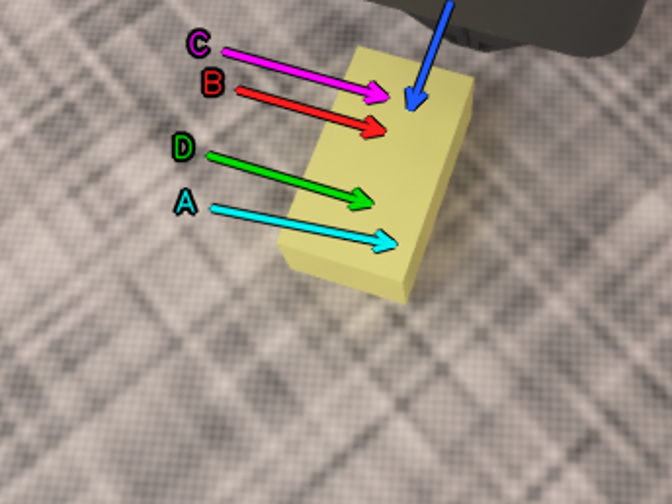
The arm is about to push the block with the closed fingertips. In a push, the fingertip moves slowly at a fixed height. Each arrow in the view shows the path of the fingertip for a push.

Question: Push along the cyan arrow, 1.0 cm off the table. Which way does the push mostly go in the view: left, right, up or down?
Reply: right

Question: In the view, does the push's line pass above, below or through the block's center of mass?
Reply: Below it

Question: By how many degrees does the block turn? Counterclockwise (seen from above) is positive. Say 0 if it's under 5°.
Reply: 50
